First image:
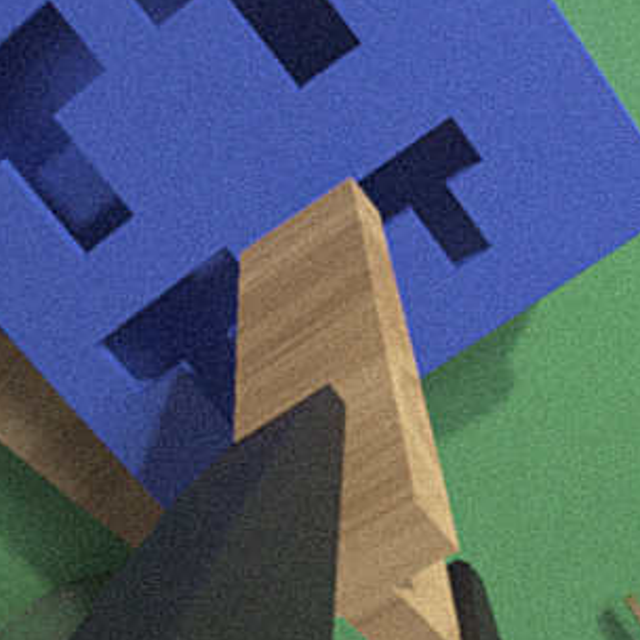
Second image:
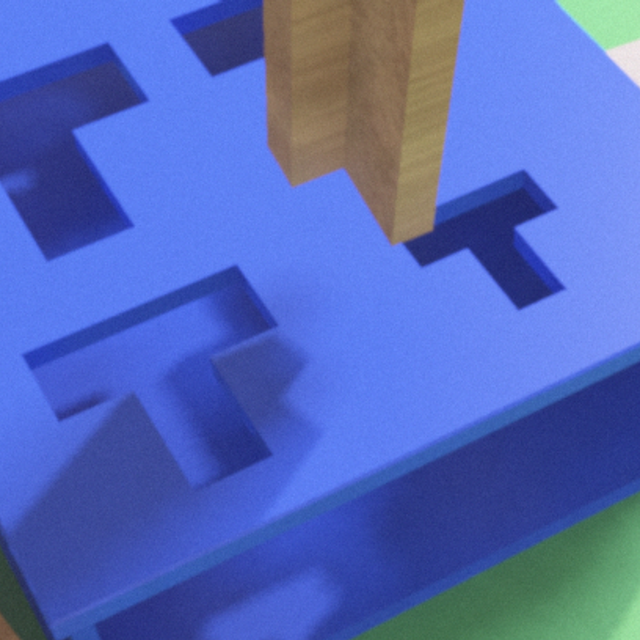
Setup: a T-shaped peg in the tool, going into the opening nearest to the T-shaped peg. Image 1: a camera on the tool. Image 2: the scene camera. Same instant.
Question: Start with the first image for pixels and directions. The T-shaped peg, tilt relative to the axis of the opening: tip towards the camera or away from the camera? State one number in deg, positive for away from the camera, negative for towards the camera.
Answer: -9
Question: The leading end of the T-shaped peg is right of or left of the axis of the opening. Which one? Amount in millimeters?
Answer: 15.8 mm left
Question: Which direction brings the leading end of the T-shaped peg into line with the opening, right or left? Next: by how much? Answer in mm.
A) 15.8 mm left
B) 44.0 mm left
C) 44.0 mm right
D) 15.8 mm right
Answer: D
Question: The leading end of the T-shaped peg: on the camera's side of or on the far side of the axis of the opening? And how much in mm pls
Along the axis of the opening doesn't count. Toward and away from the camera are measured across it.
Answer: 4.5 mm to the far side
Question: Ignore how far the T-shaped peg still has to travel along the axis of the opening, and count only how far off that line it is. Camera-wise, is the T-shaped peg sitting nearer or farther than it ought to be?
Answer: farther
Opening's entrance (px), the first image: (435, 207)
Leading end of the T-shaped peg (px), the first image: (334, 263)
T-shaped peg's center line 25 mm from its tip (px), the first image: (346, 350)
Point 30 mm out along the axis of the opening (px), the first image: (445, 264)
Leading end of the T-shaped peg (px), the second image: (374, 177)
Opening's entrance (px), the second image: (498, 247)
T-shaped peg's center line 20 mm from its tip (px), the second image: (382, 71)
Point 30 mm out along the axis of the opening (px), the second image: (506, 71)
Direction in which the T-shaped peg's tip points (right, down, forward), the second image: [-0.09, 0.43, 0.90]
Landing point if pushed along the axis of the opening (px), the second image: (378, 264)
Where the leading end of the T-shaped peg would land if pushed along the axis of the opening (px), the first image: (338, 234)
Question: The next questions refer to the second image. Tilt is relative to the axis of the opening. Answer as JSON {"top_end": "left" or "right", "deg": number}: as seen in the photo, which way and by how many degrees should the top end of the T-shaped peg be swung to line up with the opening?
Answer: {"top_end": "left", "deg": 5}
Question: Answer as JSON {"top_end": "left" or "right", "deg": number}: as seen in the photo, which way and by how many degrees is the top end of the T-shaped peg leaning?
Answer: {"top_end": "right", "deg": 5}
